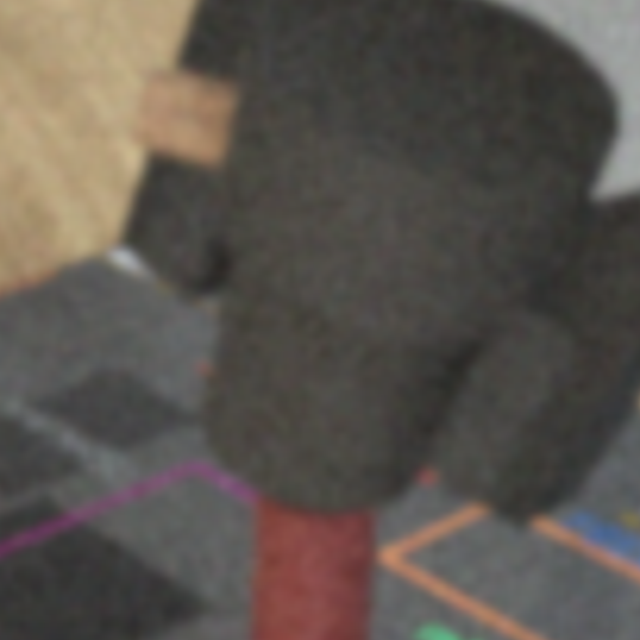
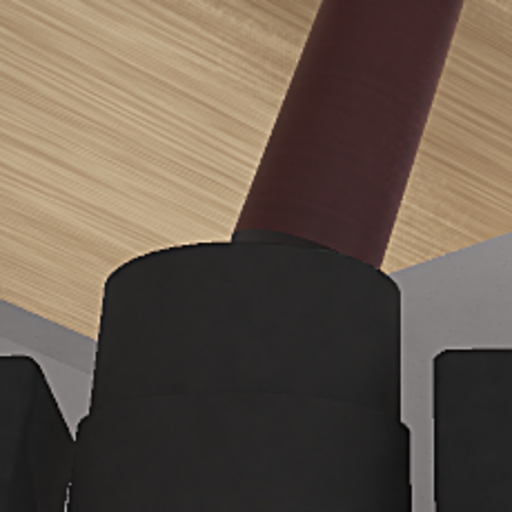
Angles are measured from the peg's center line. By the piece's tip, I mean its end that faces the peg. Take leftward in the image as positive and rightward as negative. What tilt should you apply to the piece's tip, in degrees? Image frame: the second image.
-16°
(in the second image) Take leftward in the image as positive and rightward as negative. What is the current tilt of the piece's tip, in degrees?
16°
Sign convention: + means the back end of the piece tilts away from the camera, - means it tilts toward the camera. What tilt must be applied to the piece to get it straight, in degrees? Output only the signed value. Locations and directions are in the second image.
+3
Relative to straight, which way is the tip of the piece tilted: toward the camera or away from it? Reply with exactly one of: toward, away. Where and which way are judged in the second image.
away
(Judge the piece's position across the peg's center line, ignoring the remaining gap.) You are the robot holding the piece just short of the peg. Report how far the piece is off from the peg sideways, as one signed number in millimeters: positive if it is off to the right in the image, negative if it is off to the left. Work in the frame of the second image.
-2.7 mm
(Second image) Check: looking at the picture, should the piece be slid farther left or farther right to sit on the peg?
Farther right
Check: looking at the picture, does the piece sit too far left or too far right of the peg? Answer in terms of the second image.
Too far left
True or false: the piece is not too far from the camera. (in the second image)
True
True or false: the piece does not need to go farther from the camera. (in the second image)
False
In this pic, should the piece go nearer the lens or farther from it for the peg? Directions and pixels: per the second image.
Farther
